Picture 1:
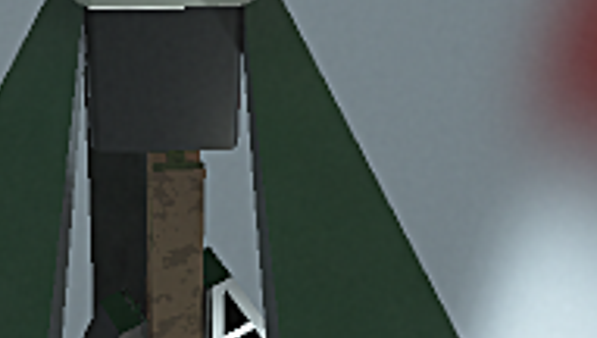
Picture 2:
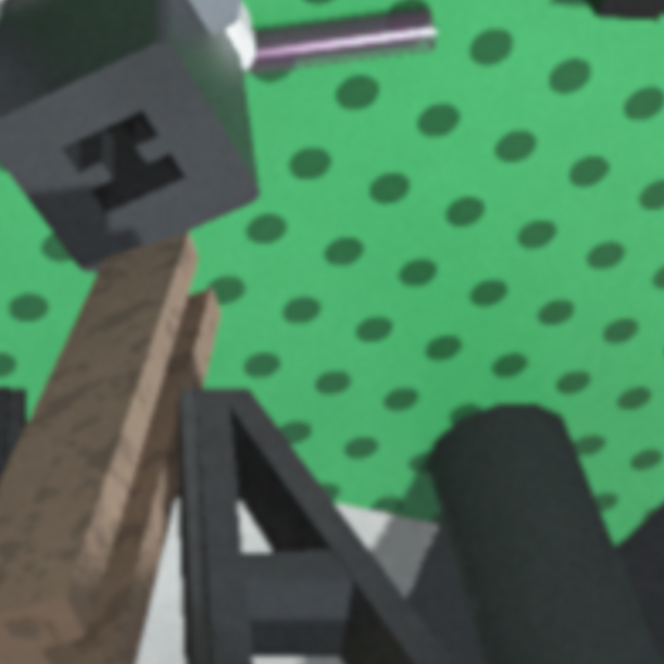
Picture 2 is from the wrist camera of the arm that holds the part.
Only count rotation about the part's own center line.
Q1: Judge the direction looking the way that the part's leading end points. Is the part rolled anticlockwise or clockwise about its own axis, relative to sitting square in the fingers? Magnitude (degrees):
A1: Anticlockwise, 22.9 deg
